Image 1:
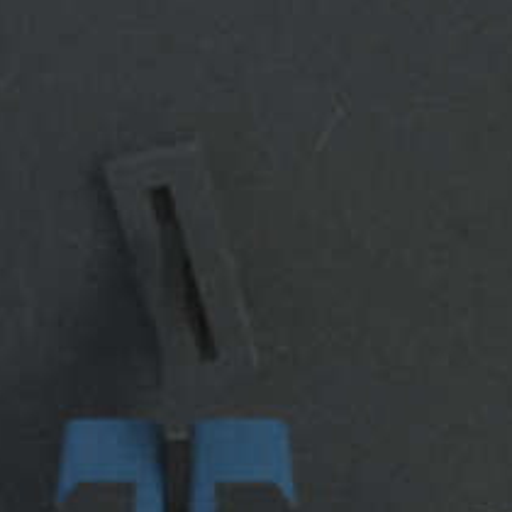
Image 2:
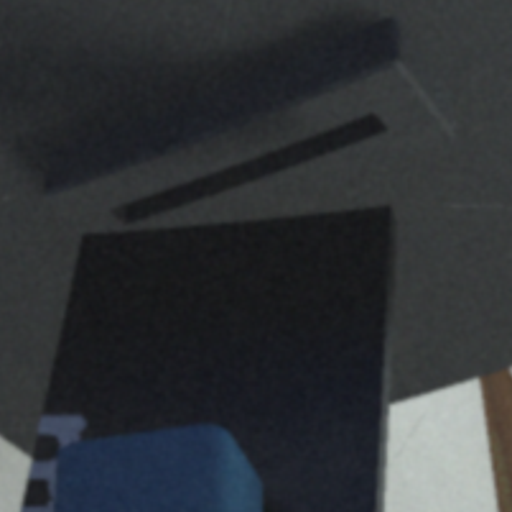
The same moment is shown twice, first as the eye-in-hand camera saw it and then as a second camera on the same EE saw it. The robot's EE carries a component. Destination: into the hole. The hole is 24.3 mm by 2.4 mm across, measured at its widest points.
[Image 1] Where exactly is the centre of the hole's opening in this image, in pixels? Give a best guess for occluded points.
(184,277)
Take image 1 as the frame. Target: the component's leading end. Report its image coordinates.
(172,309)
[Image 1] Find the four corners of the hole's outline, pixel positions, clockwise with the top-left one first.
(146,189), (167,184), (218,359), (199,363)
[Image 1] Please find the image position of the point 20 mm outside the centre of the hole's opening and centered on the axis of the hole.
(184,384)
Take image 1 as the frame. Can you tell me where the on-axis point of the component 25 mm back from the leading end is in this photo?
(175,475)
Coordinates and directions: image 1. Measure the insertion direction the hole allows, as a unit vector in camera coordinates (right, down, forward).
[0.01, -0.63, 0.77]
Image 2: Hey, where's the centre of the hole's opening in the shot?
(243,173)
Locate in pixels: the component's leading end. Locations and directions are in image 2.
(235,228)
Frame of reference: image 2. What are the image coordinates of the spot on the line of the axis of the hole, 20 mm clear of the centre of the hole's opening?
(235,390)
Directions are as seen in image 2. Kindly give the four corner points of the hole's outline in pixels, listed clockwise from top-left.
(107,209), (374,112), (388,130), (124,225)
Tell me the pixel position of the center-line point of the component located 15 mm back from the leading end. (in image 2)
(212,402)
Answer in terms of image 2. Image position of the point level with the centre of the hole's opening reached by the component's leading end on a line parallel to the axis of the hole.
(238,163)
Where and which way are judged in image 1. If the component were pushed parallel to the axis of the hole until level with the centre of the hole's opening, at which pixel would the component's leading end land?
(172,277)
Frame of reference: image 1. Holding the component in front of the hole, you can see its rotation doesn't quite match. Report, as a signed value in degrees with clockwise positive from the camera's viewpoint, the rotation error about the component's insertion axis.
+14 degrees
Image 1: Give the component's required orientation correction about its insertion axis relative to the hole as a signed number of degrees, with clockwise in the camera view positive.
-14°
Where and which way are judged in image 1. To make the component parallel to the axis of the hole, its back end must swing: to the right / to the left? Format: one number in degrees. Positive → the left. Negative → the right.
1
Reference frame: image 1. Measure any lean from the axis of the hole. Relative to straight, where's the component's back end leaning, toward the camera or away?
It's leaning away from the camera.
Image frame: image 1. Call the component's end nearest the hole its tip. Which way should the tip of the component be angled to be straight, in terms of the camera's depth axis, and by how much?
Away from the camera, 5°
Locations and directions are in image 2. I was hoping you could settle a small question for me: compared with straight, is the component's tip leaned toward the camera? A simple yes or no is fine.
Yes
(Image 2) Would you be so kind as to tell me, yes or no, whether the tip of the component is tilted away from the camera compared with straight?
No
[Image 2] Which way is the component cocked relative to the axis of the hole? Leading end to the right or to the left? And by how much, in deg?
right, 4°
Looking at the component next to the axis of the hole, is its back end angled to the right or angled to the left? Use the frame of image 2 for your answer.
left
